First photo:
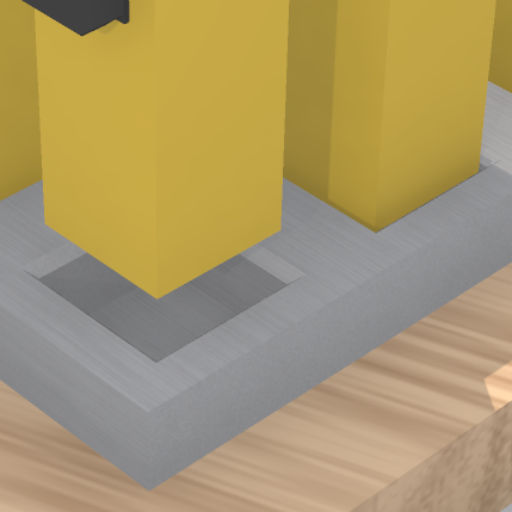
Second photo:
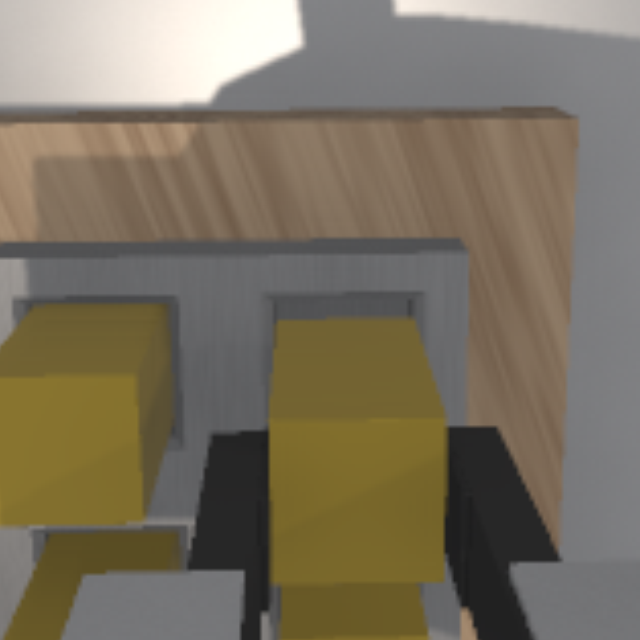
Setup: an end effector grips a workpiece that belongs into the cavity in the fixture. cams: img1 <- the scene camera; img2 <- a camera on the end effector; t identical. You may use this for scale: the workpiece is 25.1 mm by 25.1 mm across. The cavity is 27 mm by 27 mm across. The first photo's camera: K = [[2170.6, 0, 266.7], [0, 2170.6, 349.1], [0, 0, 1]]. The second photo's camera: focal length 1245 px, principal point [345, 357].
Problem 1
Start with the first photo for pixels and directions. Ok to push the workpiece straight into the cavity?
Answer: Yes. It's lined up and straight, so guide it straight in.
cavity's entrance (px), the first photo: [163, 271]
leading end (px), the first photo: [162, 227]
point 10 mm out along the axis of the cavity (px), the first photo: [162, 218]
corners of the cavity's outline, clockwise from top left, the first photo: [38, 268], [168, 198], [287, 274], [156, 350]
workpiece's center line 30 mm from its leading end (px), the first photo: [161, 55]
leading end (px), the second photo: [345, 384]
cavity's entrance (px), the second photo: [344, 371]
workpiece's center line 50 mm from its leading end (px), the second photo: [356, 489]
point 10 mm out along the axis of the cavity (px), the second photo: [346, 387]
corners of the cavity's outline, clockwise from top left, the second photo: [272, 303], [415, 301], [413, 436], [275, 439]
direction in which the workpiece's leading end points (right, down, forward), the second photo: [-0.03, -0.29, 0.96]
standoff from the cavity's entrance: 0.0083 m
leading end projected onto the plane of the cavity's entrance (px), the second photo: [344, 371]
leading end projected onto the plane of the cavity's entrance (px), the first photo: [163, 271]
